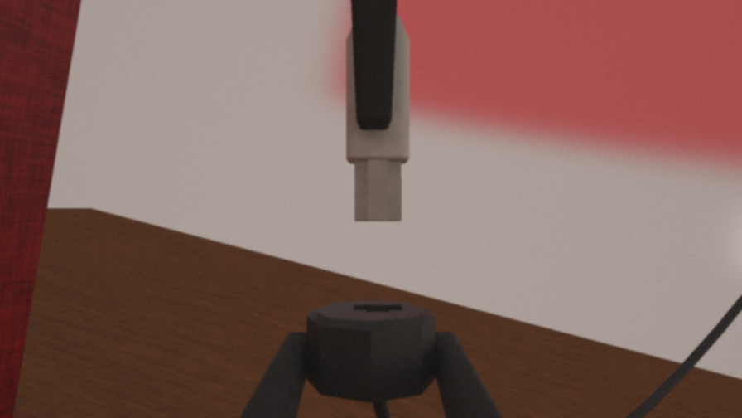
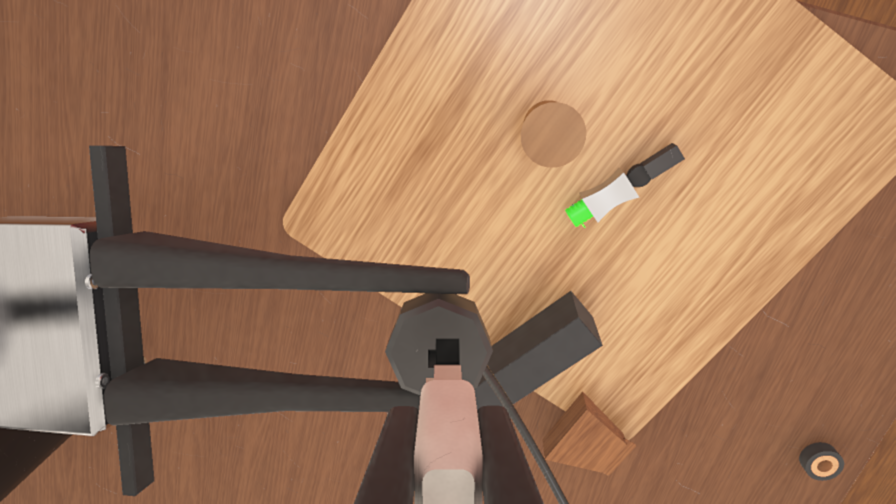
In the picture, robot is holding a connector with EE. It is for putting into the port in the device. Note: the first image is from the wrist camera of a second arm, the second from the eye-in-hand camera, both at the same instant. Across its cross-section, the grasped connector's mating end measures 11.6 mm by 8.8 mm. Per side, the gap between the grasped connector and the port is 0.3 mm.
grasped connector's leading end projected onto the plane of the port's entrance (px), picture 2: [447, 358]
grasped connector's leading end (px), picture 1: [377, 221]
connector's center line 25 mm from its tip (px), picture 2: [448, 431]
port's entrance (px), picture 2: [447, 358]
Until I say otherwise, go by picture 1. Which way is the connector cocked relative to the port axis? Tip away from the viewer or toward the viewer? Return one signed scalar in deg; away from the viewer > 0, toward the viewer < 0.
0
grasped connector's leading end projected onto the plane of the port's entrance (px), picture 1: [377, 307]
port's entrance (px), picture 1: [377, 307]
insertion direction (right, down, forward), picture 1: [0.00, 1.00, -0.02]
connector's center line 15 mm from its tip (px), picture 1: [377, 161]
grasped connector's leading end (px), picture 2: [447, 386]
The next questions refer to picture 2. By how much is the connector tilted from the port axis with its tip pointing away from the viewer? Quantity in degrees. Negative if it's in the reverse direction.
0
